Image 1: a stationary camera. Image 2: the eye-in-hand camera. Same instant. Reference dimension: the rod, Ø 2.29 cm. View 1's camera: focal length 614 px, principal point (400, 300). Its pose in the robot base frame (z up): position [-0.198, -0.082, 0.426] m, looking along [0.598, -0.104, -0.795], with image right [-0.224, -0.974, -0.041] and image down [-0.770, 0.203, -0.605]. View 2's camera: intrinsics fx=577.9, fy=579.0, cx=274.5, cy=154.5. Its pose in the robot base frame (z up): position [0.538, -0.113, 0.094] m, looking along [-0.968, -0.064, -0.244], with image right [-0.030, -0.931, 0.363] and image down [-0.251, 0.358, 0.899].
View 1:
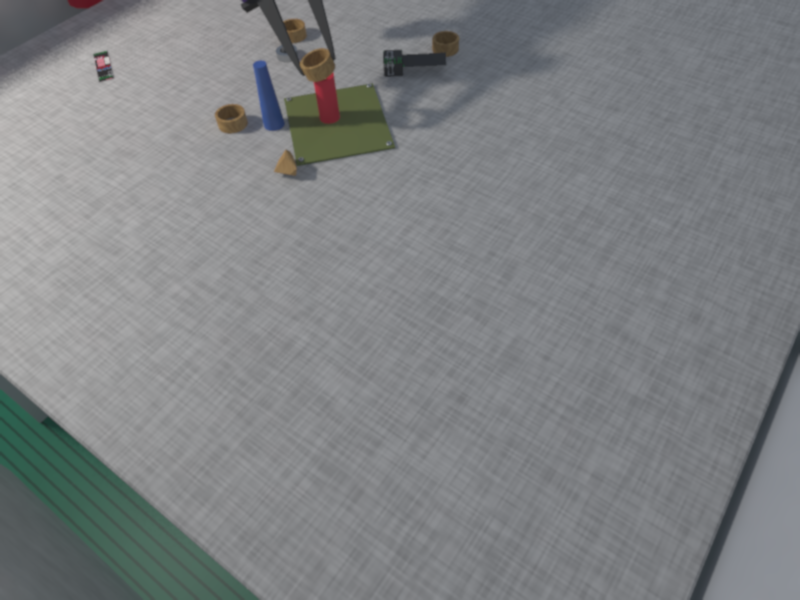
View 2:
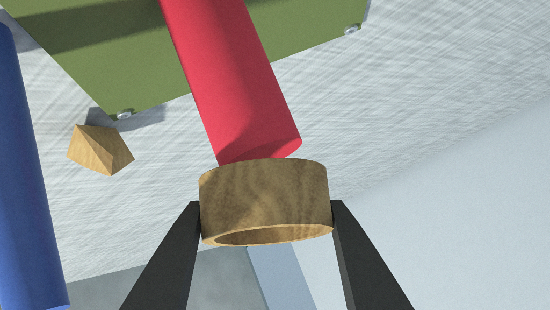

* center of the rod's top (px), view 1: (323, 75)
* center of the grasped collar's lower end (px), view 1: (321, 71)
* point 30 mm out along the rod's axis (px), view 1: (319, 48)
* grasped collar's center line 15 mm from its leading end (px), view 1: (315, 59)
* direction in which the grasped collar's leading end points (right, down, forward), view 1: [0.31, 0.55, 0.78]
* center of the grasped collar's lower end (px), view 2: (262, 175)
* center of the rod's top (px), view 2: (262, 157)
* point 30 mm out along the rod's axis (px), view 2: (304, 265)
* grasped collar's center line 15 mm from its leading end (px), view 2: (267, 232)
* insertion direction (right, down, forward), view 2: [-0.36, -0.90, 0.24]
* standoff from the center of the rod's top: 4.7 mm
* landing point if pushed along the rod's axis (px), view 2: (256, 159)
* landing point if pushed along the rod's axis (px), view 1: (321, 75)
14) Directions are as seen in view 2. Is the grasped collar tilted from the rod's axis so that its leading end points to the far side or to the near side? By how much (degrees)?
far side, 2°
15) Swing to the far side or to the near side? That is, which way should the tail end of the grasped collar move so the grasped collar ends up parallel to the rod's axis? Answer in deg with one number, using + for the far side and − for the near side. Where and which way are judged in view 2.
2
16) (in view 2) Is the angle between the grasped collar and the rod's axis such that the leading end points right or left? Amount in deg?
right, 16°
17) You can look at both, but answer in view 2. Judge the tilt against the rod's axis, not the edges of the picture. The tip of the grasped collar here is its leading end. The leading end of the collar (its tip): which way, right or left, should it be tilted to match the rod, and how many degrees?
Left, 16°
